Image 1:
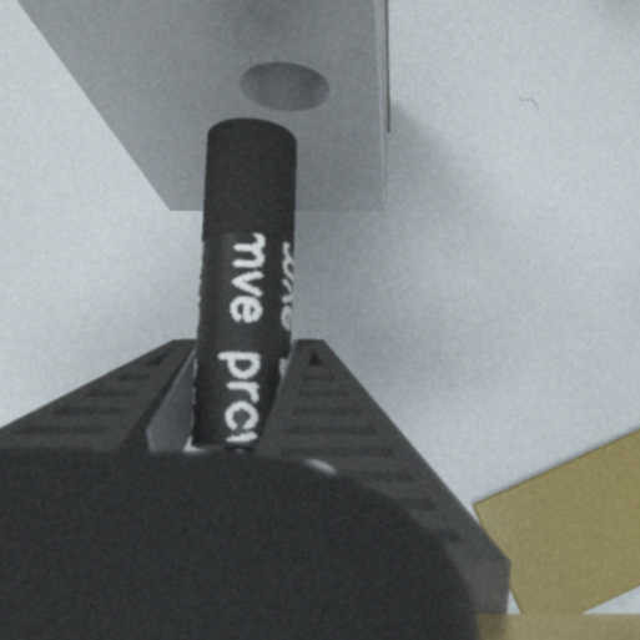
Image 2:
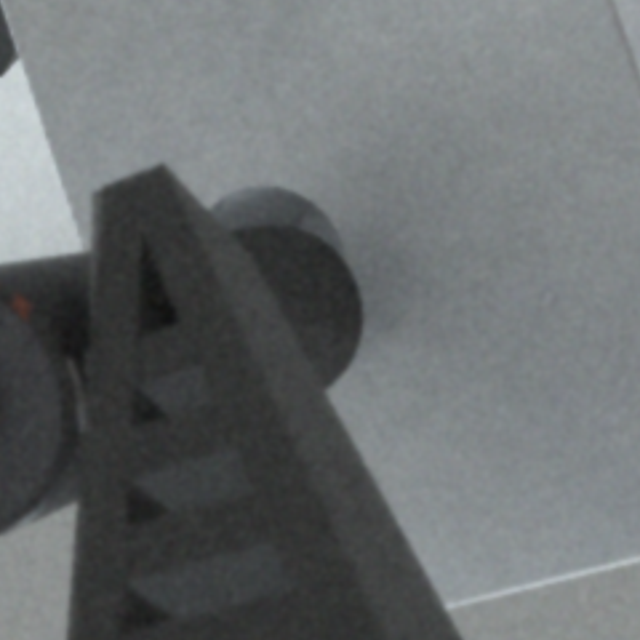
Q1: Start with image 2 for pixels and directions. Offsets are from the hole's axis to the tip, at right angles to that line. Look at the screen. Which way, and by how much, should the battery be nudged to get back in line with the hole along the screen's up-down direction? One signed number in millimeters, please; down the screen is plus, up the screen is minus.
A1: -3.6 mm

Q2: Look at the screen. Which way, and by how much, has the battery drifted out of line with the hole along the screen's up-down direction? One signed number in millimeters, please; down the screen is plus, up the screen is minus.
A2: +3.6 mm

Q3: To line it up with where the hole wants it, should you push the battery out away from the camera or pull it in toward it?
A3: Push out

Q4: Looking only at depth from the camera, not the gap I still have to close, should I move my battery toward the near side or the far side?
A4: Toward the far side.

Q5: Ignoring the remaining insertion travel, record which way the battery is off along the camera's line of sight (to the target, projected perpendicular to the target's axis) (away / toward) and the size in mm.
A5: Toward, 4.7 mm
